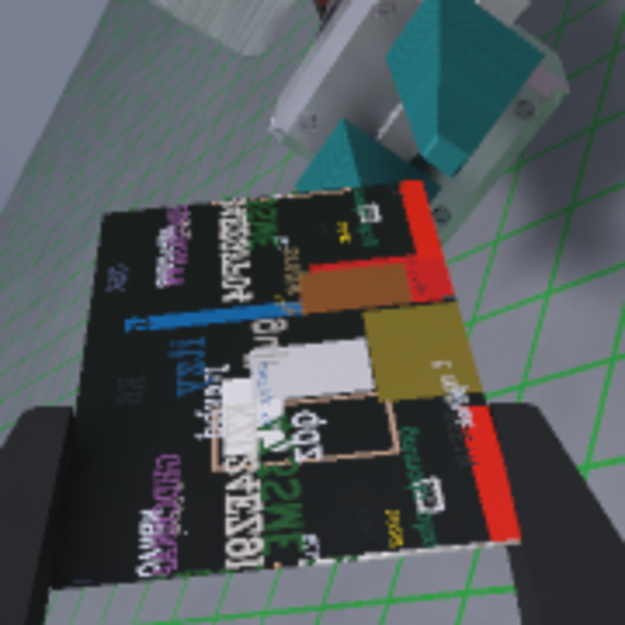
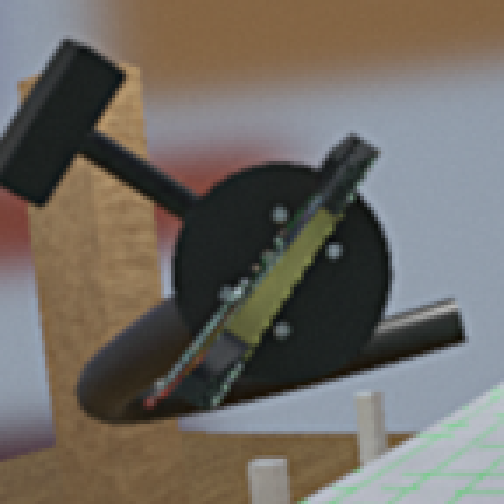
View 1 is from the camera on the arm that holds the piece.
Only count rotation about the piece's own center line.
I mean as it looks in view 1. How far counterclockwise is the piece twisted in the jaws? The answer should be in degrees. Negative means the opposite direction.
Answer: 4.9
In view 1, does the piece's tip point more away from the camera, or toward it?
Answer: away
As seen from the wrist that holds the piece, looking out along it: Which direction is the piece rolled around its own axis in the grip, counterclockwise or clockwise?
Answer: counterclockwise
